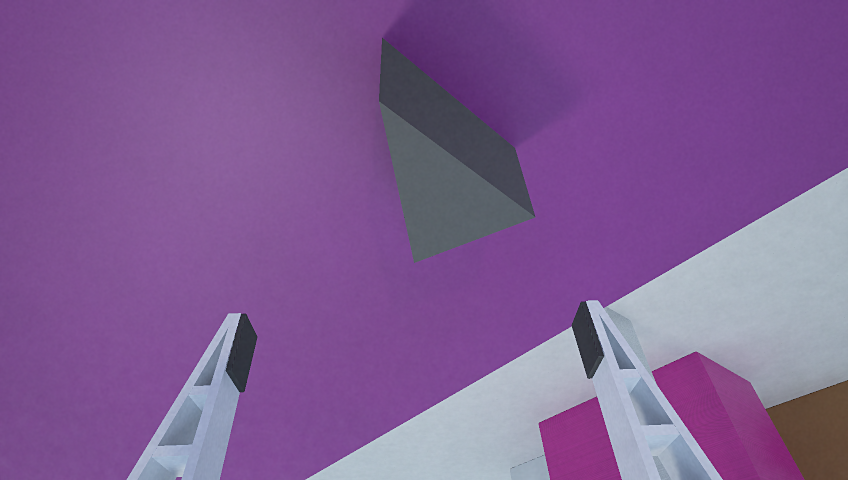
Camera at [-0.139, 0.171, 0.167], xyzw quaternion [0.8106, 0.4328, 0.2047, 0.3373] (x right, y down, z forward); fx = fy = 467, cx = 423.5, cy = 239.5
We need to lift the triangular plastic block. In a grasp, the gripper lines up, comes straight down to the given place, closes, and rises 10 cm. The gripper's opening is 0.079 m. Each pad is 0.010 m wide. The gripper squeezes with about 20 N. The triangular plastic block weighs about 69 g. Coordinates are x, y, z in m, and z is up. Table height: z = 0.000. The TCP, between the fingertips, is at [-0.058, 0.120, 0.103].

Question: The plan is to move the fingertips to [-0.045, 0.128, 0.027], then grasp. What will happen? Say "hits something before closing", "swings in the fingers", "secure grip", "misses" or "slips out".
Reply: secure grip

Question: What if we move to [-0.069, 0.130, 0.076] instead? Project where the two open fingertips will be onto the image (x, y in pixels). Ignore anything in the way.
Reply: [268, 205] and [572, 196]

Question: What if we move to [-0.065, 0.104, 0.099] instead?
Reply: [191, 321] and [504, 310]
